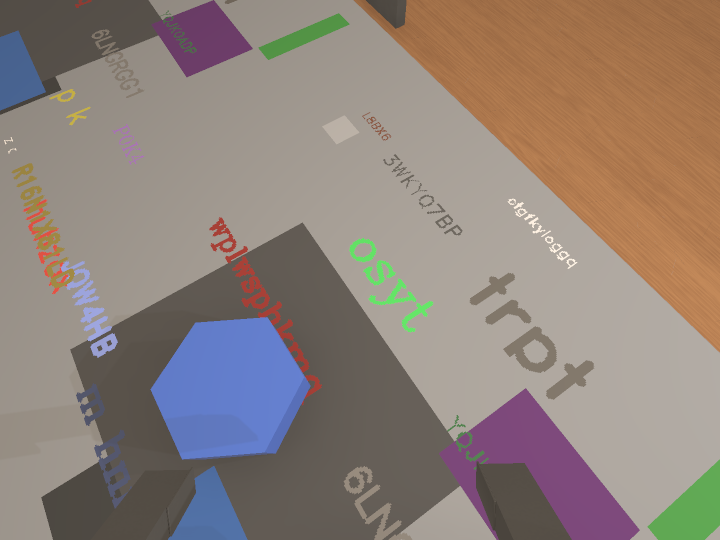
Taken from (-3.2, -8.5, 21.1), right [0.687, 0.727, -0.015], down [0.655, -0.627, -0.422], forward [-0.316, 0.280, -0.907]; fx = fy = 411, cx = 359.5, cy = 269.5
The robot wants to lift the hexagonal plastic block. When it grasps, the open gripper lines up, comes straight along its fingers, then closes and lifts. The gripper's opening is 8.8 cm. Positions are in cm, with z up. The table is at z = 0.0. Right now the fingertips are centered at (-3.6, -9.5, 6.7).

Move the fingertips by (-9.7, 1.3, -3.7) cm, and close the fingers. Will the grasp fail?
Yes.

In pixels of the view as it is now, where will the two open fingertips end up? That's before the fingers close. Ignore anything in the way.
(135, 290) and (318, 286)

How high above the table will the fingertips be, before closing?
3.0 cm

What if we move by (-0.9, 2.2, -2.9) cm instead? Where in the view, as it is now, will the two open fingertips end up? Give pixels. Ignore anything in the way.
(255, 415) and (475, 410)

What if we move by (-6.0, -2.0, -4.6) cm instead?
(122, 400) and (319, 396)
